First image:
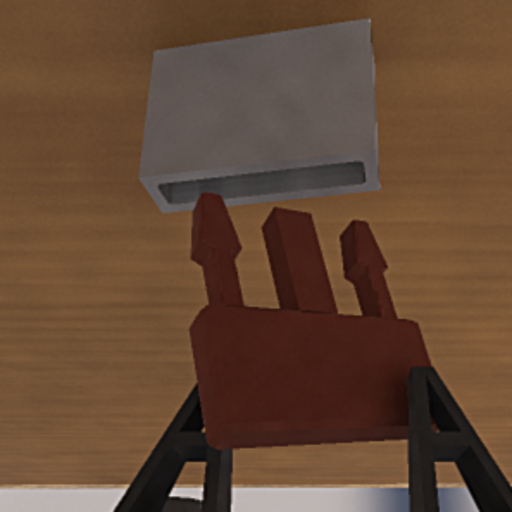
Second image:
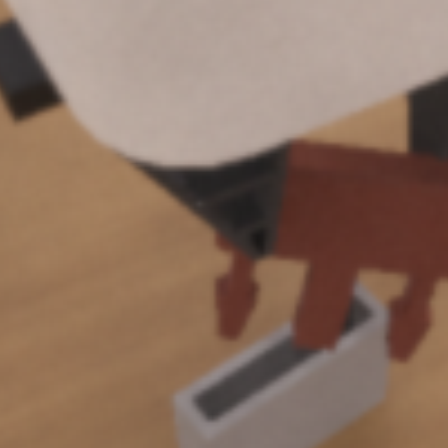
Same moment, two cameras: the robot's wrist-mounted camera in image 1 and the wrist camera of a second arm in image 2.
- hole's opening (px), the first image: [260, 184]
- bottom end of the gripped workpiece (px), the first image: [285, 218]
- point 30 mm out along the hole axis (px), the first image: [255, 332]
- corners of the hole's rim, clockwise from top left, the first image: [155, 184], [363, 160], [366, 183], [169, 205]
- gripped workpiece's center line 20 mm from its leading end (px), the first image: [308, 310]
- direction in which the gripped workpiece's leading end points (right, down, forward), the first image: [-0.22, -0.90, 0.38]
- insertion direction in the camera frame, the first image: [0.00, -0.94, 0.34]
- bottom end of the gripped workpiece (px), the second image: [312, 338]
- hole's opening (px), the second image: [284, 356]
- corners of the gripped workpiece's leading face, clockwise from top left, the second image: [218, 313], [406, 338], [409, 363], [217, 338]
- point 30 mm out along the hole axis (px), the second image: [284, 261]
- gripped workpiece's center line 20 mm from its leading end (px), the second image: [335, 261]
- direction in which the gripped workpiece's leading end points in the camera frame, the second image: [-0.07, 0.73, 0.68]
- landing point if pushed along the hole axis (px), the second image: [312, 355]
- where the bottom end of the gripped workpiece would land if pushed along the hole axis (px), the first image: [286, 191]
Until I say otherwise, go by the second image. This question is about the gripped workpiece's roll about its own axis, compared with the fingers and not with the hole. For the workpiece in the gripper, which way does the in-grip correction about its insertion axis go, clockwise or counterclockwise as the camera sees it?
counterclockwise
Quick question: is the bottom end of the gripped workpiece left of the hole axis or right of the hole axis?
right
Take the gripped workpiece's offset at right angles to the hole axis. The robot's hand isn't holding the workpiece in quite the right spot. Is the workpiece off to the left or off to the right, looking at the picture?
It's off to the right.
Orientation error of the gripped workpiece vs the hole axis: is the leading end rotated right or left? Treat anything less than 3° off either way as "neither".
left
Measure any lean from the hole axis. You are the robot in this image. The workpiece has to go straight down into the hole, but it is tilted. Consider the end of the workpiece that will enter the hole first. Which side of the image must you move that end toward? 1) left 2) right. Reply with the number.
2
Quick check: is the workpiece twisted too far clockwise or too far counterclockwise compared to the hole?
clockwise
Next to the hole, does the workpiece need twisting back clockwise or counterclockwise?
counterclockwise
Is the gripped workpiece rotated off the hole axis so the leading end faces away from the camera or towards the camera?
towards
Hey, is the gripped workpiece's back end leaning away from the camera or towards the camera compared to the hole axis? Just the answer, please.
away
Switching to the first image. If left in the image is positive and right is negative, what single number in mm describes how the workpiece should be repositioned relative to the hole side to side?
+5 mm
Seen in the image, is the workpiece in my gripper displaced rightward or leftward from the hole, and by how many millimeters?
Rightward, 5 mm
